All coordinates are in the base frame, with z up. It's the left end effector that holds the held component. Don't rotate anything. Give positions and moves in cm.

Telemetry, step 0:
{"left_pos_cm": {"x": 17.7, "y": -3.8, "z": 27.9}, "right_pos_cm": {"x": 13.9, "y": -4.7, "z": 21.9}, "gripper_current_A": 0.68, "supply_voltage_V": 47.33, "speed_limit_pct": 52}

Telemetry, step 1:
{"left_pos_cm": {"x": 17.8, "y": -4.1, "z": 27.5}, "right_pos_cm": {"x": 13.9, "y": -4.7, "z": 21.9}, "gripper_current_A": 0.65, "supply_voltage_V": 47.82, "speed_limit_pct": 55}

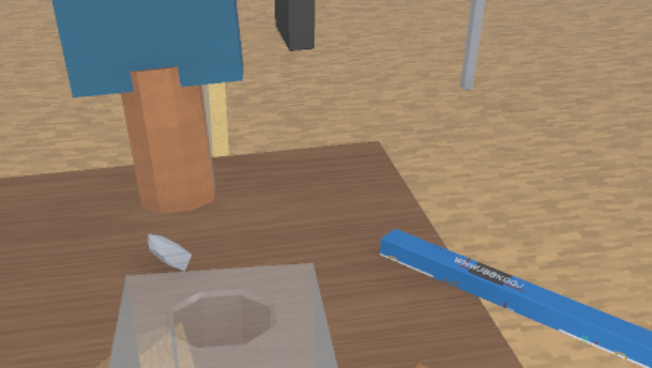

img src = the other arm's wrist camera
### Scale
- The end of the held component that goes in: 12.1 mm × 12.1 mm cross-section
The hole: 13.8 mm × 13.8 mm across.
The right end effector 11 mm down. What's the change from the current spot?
{"x": 0.0, "y": 0.0, "z": -1.1}
